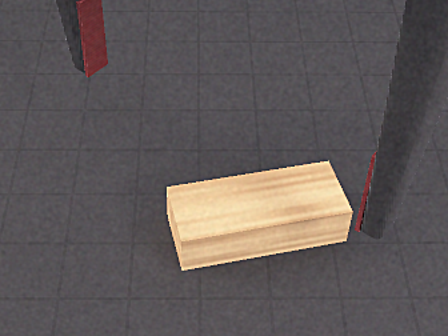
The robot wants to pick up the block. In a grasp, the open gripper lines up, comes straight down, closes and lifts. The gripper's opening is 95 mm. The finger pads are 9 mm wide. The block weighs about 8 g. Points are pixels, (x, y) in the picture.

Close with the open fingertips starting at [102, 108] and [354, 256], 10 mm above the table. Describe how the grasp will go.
It's held firmly, and lifts cleanly.
